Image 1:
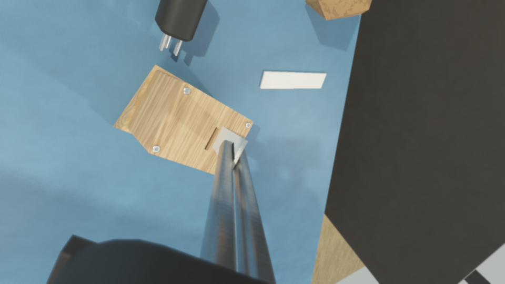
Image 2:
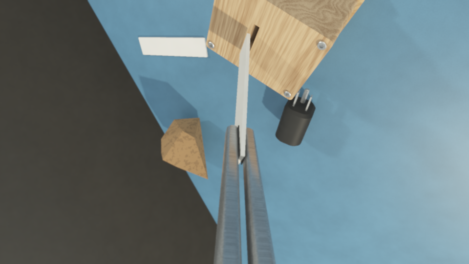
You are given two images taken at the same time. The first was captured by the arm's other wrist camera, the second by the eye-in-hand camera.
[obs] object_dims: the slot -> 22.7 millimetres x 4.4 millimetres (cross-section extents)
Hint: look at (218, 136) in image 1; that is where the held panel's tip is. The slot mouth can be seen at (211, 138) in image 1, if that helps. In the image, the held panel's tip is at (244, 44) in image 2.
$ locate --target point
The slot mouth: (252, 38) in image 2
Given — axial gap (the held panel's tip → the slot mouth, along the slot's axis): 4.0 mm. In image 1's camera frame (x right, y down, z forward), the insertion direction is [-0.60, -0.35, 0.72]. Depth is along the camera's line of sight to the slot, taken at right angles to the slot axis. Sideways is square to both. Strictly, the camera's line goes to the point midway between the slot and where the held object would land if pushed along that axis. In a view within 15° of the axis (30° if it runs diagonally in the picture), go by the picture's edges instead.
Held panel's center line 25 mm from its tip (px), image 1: (222, 140)

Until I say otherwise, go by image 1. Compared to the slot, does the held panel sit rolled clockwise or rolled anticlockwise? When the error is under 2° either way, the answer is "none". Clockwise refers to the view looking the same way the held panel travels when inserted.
none
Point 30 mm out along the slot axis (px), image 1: (229, 151)
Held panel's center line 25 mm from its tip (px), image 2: (243, 70)

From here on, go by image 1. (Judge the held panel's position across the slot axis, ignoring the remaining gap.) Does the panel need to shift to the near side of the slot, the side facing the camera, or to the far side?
near

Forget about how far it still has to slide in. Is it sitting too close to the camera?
No

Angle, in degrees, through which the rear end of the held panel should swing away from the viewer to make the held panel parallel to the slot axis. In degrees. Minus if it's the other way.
28
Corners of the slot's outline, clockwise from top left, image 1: (215, 127), (219, 128), (207, 150), (204, 149)
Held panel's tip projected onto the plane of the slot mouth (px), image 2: (247, 41)

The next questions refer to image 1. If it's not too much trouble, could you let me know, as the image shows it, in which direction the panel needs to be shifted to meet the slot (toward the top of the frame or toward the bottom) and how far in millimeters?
Toward the bottom of the frame, 5.0 mm

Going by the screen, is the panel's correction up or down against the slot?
The correction is down on the screen.
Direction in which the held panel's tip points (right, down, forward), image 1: [-0.24, -0.14, 0.96]
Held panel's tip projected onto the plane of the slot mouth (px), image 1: (216, 135)
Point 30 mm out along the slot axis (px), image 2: (231, 61)
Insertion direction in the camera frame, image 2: [0.50, -0.69, 0.51]

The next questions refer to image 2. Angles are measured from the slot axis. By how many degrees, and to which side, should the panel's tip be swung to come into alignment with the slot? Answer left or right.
27 degrees, right

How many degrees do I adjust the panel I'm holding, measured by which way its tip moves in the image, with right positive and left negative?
27°

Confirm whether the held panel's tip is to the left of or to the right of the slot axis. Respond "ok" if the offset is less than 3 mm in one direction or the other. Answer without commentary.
ok
